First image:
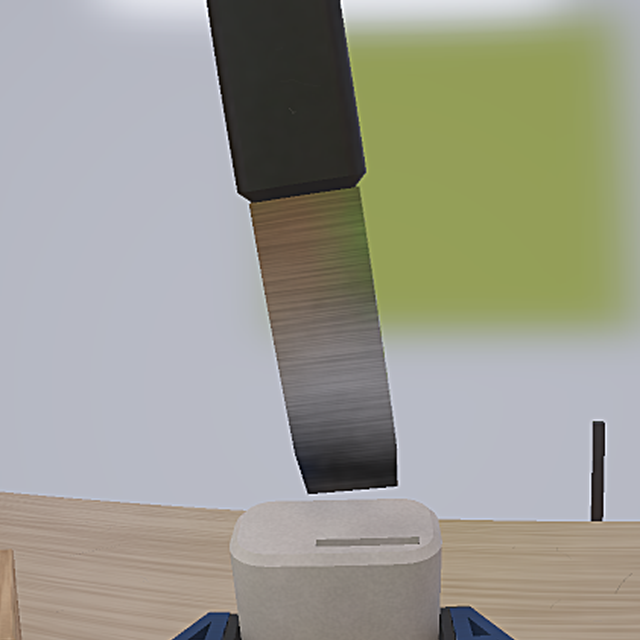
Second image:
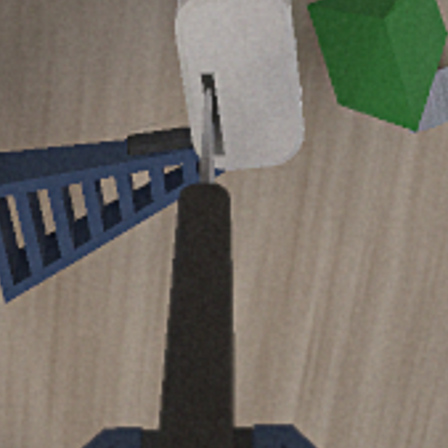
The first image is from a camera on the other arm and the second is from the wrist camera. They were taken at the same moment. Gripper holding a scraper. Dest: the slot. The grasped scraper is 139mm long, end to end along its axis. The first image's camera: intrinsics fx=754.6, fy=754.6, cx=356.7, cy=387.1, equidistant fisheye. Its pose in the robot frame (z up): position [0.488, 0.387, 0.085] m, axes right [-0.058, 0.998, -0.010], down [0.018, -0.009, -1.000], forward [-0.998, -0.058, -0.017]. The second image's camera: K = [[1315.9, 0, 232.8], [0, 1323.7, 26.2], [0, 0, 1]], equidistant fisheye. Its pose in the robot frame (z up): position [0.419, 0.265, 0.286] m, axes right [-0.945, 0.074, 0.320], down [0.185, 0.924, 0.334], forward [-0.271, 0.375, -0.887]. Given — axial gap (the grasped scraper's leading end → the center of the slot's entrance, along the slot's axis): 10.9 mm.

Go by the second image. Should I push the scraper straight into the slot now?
No. Tilt the scraper's back end 7.0° to the far side, pivoting on its leading end. Twist it 5.6° counterclockwise, as seen from its back end. Shift the scraper 2 mm to the far side. Then push it straight in.
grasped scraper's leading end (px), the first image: (352, 489)
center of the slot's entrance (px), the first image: (367, 542)
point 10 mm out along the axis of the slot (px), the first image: (366, 493)
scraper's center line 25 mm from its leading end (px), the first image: (329, 353)
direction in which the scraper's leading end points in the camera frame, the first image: [0.15, 0.94, 0.31]
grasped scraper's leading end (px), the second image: (210, 129)
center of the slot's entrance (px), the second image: (213, 115)
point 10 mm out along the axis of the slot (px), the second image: (212, 137)
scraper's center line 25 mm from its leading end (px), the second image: (208, 176)
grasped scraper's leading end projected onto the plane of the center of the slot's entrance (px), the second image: (211, 104)
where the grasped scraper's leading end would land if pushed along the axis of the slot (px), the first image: (354, 542)
